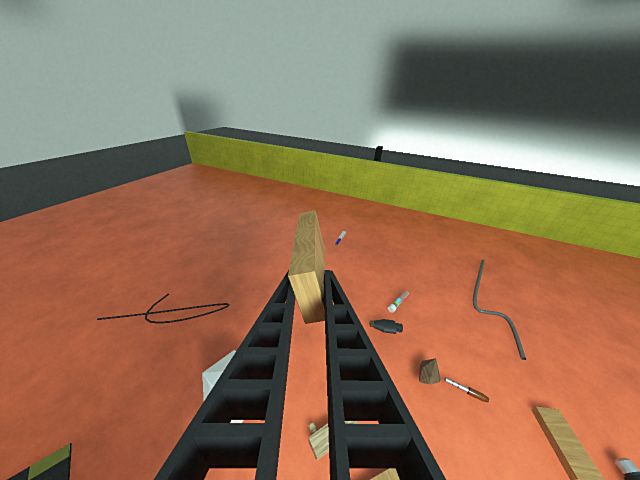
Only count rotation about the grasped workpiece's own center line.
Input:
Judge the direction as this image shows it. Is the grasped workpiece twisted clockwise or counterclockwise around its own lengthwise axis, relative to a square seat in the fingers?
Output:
Counterclockwise

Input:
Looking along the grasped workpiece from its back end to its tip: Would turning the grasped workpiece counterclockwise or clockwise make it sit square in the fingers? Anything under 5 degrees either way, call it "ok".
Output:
Clockwise
